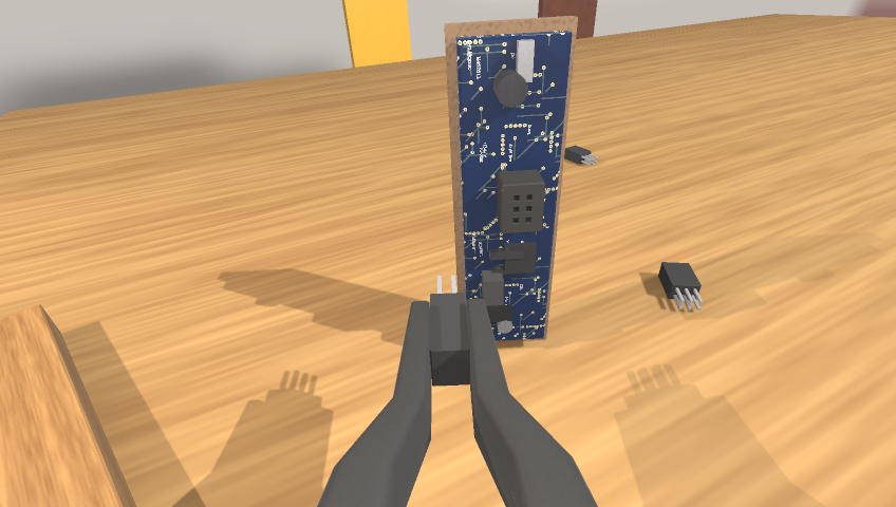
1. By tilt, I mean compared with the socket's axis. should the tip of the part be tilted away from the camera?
yes
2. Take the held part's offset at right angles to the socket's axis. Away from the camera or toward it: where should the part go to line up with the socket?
Toward it
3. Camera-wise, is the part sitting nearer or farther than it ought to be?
farther
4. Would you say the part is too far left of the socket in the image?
Yes
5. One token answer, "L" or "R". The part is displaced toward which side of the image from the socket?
L
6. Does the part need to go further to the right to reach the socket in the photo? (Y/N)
Y
